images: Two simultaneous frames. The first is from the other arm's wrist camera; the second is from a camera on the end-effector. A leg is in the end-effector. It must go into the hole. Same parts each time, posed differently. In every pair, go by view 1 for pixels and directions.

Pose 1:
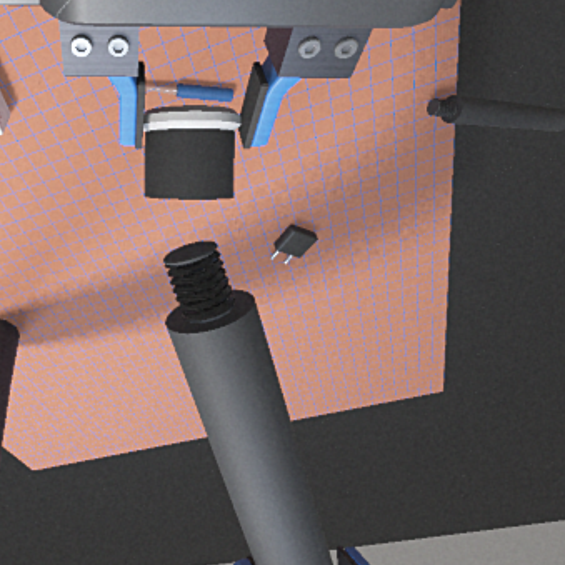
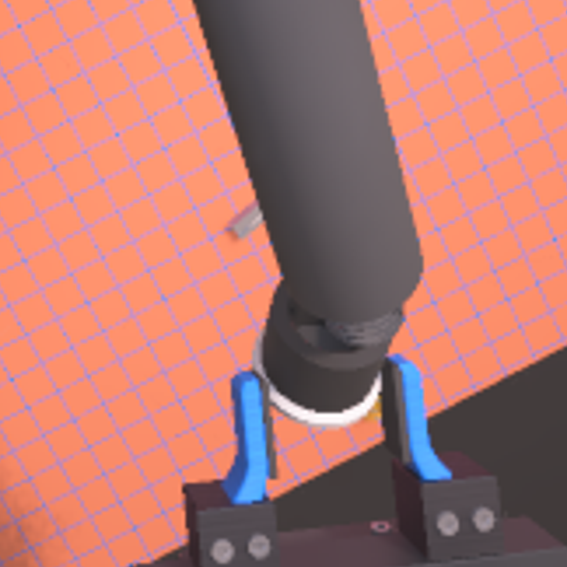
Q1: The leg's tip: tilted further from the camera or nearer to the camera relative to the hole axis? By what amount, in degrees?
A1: 6 deg nearer
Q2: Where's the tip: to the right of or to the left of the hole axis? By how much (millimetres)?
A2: 0 mm

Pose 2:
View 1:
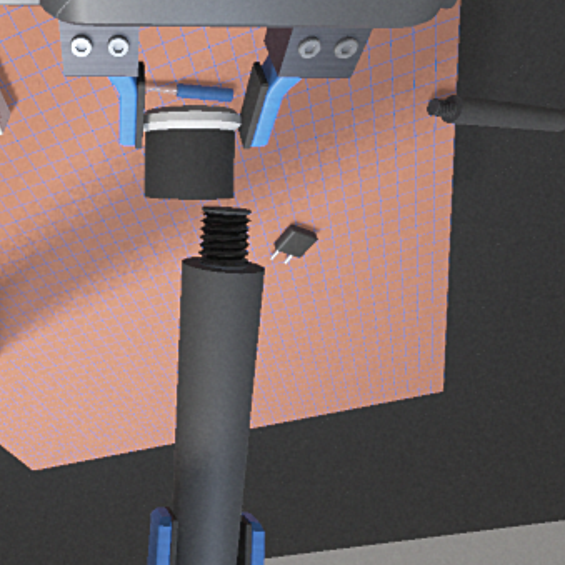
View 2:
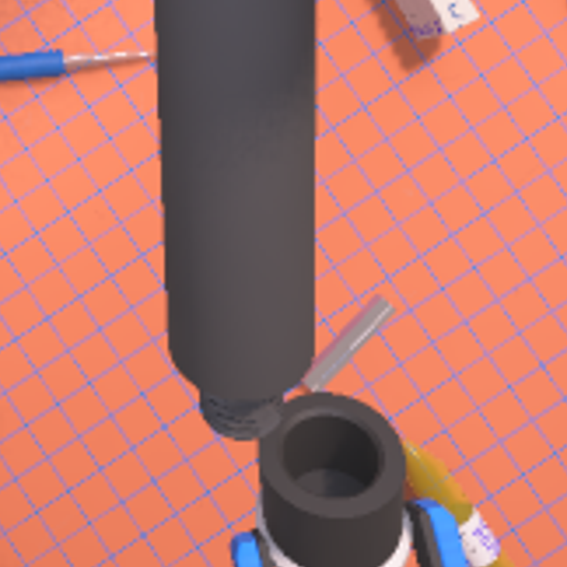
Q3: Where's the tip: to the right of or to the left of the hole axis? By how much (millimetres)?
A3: 11 mm right

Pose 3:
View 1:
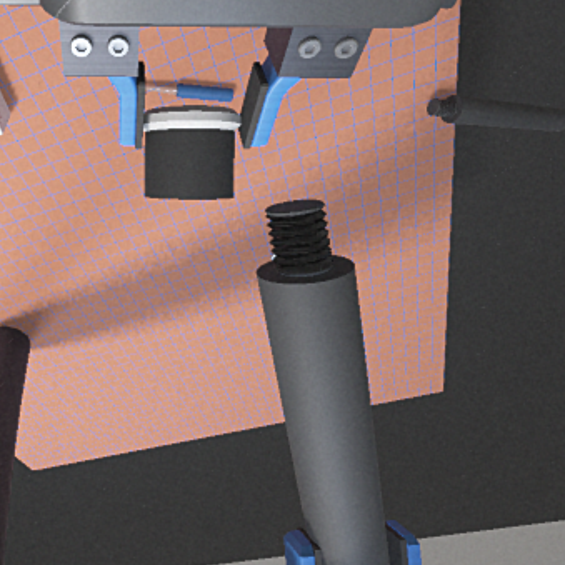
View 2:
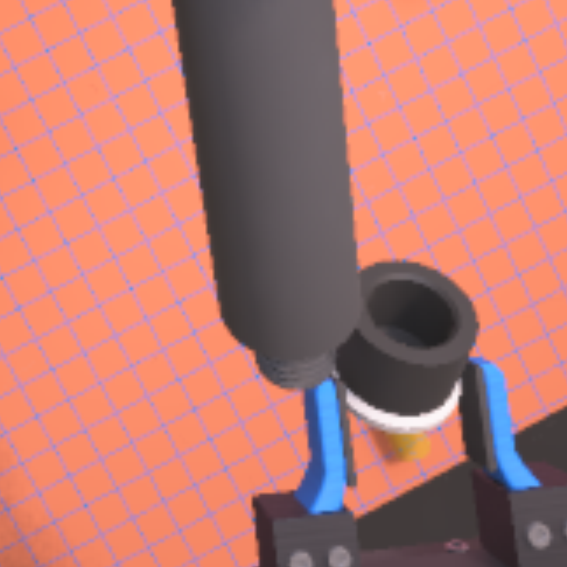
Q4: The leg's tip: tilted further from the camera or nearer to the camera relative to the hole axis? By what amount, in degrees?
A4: 6 deg nearer
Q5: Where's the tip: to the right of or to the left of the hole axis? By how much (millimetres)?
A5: 29 mm right

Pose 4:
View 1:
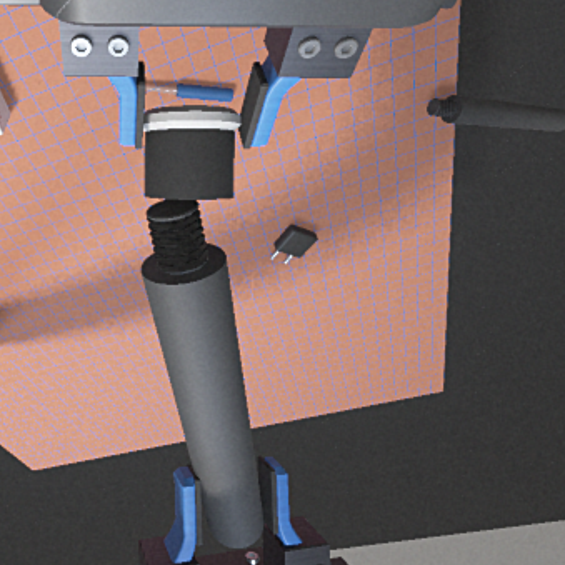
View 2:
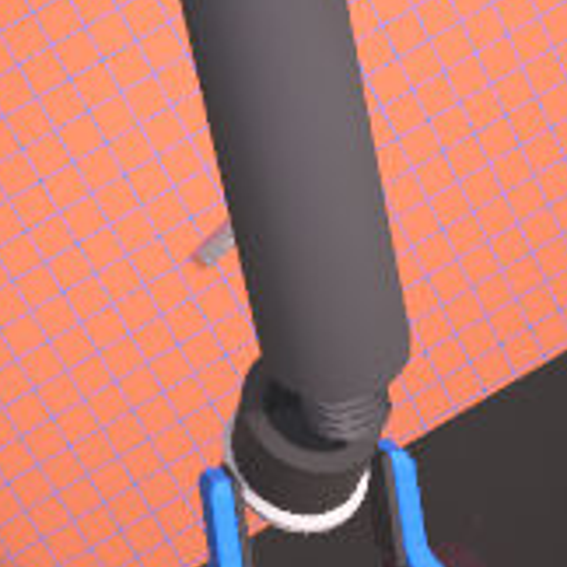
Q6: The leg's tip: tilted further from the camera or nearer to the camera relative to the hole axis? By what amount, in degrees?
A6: 17 deg nearer
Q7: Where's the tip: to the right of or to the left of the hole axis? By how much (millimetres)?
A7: 5 mm left

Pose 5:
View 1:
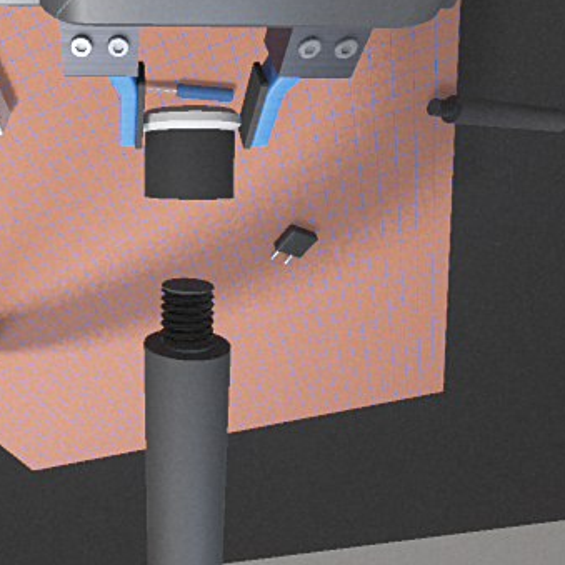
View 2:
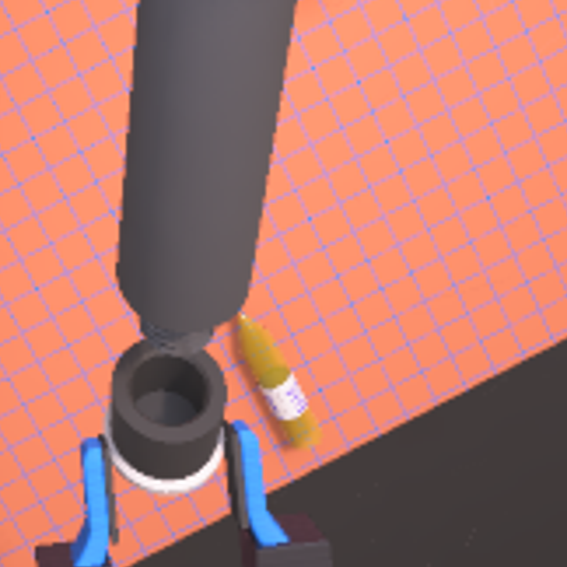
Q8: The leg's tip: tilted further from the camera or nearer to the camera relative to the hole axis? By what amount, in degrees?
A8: 0 deg
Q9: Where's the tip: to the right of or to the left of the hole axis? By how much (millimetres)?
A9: 0 mm

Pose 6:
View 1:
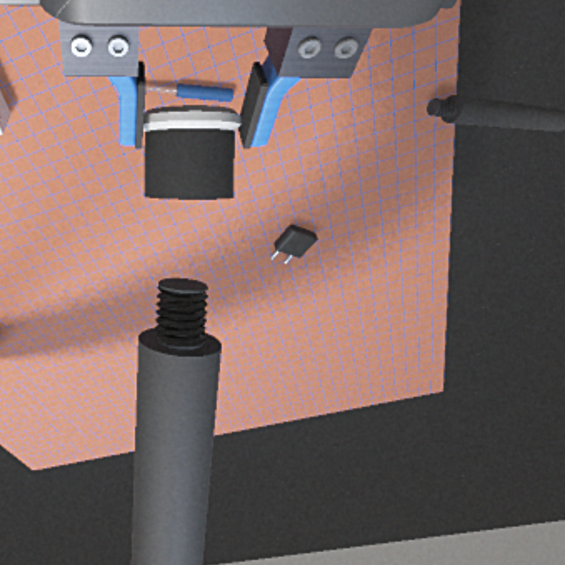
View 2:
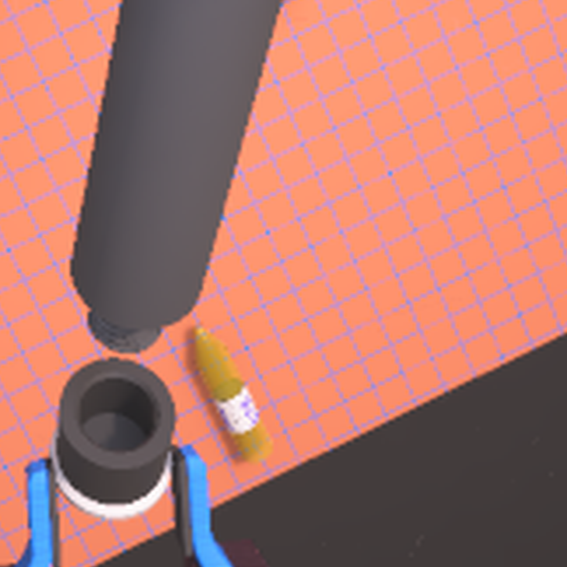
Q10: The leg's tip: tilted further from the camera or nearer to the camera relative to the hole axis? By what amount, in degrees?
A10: 1 deg further
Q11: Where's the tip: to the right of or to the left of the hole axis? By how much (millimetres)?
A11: 1 mm left
